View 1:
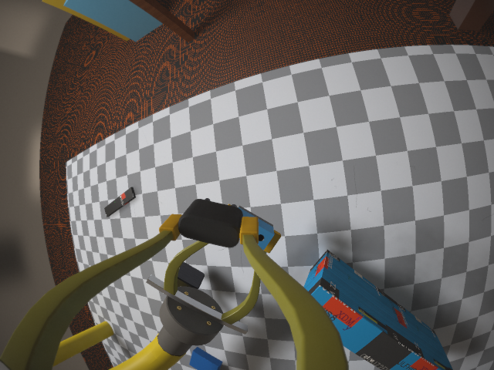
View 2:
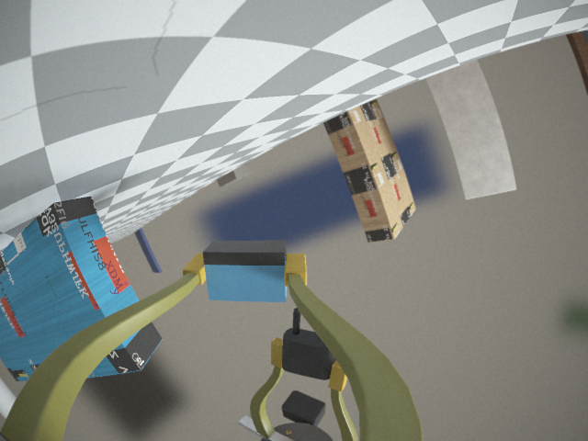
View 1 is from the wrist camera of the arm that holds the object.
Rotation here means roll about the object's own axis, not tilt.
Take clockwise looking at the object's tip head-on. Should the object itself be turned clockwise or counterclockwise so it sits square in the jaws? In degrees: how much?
Clockwise, 12 degrees
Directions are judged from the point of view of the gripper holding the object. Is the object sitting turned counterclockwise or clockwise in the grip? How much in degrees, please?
Clockwise, 12 degrees
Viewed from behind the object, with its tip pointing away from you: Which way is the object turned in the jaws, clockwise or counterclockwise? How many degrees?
Clockwise, 12 degrees
